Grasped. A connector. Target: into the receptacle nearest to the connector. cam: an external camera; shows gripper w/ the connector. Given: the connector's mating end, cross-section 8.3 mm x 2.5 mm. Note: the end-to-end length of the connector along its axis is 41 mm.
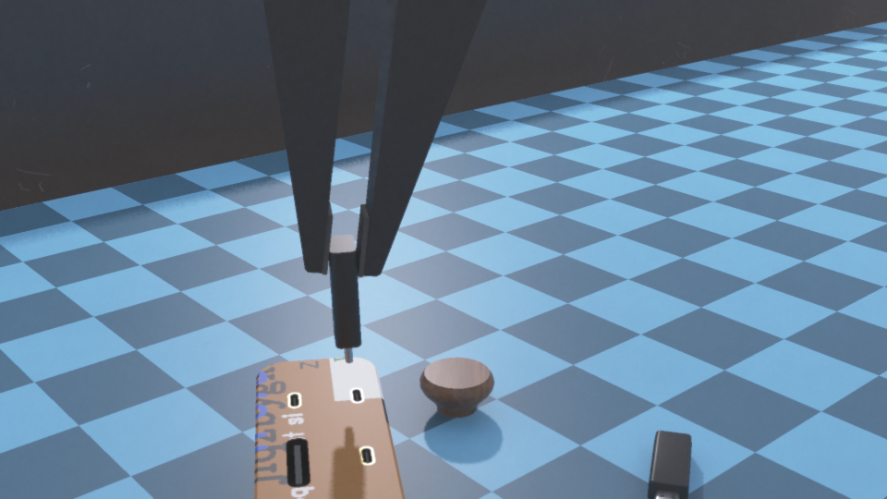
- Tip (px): [348, 357]
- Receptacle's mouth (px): [357, 395]
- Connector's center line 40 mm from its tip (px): [341, 246]
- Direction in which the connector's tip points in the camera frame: [0.02, 0.91, 0.42]
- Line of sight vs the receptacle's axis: 60.6 degrees
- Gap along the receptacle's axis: 0.013 m
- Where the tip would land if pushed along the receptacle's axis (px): [350, 393]
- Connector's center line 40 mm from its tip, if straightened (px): [344, 243]

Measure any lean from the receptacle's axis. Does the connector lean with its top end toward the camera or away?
toward

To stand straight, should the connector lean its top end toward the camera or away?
away

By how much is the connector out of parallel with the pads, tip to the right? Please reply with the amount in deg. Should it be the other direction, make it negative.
9.0

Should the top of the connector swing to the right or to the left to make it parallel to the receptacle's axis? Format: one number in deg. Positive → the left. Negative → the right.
-1.3

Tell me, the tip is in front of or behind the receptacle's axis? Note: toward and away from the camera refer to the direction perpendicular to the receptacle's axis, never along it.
Behind

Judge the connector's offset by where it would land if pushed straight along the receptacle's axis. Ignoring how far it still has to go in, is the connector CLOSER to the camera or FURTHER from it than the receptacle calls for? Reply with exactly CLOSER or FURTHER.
FURTHER
